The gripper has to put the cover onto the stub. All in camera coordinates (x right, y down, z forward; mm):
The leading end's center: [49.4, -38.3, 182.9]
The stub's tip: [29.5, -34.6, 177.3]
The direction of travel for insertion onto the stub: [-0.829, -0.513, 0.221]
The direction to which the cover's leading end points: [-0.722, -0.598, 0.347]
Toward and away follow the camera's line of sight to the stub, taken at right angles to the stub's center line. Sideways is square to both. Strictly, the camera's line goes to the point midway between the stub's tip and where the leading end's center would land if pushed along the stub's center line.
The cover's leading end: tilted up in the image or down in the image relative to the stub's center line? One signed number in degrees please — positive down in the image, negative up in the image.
-5
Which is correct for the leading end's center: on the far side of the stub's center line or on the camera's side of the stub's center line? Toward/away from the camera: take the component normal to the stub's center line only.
far side
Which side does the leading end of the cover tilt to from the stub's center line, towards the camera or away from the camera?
away
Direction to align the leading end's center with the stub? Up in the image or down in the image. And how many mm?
down, 10.6 mm
